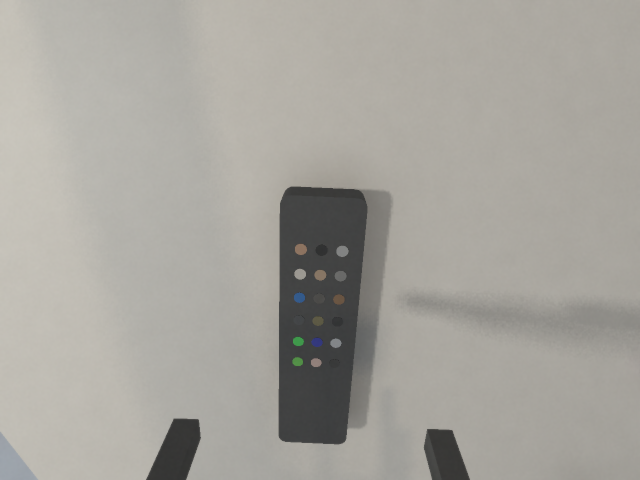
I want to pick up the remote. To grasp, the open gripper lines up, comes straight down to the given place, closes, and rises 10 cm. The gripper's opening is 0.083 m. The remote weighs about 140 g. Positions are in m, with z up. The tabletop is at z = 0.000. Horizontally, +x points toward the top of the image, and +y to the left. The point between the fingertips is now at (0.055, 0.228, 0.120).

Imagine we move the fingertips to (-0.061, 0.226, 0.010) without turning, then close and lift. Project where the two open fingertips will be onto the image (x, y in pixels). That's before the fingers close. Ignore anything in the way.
(264, 423) and (377, 428)

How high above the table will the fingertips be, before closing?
0.010 m

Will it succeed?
Yes

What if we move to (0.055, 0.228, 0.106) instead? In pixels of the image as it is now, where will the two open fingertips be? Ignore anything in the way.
(210, 399) and (416, 407)

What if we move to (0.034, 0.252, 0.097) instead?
(167, 418) and (353, 426)

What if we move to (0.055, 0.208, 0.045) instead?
(278, 315) and (430, 322)

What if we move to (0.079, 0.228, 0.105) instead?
(205, 348) and (421, 357)

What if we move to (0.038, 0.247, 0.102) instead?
(174, 421) and (367, 429)

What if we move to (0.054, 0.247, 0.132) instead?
(136, 456) and (378, 466)

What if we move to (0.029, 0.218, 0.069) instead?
(256, 384) and (417, 391)
